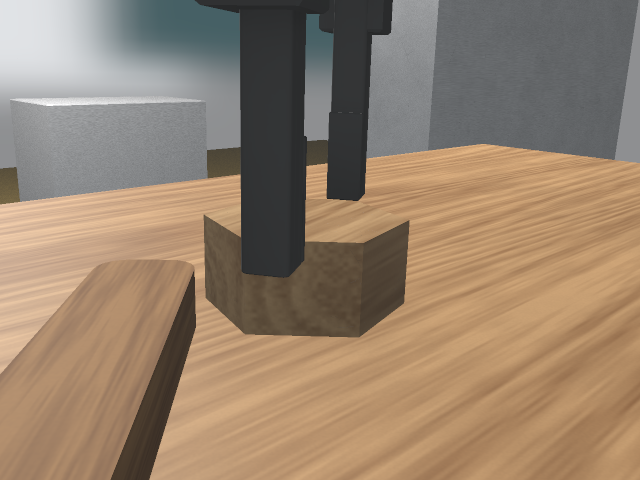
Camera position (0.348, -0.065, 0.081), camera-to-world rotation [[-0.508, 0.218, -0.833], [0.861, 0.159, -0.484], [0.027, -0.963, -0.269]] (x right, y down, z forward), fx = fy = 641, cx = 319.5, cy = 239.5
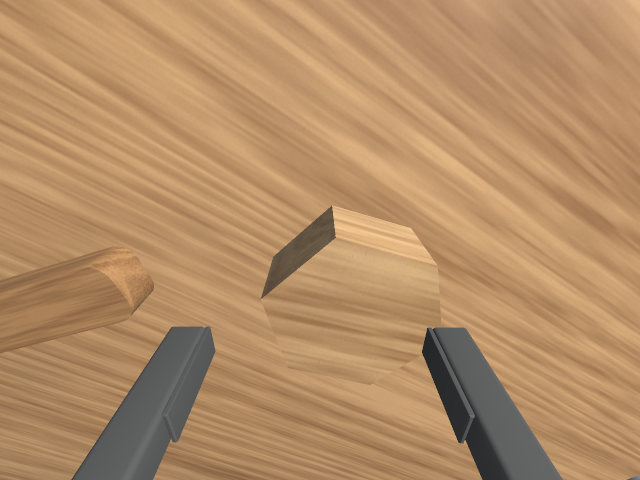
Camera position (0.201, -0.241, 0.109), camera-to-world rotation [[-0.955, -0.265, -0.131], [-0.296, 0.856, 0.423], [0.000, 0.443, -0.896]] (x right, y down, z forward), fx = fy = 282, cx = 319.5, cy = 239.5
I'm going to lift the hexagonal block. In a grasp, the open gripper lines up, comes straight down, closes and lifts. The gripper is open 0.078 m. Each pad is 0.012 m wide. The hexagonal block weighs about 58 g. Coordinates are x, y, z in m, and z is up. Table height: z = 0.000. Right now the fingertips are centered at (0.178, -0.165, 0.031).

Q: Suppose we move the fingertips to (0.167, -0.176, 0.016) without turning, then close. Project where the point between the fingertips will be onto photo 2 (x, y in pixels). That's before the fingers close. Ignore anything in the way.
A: (352, 297)

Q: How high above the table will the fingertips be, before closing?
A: 0.016 m

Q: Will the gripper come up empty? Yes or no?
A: No

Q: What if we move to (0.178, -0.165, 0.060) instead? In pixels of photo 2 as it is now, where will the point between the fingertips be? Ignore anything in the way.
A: (318, 414)

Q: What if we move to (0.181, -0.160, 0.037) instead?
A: (307, 357)

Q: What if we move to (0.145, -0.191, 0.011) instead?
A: (413, 274)

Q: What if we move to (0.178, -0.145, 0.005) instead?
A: (306, 326)

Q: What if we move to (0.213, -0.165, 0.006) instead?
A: (243, 277)

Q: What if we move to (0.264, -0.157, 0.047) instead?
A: (28, 334)
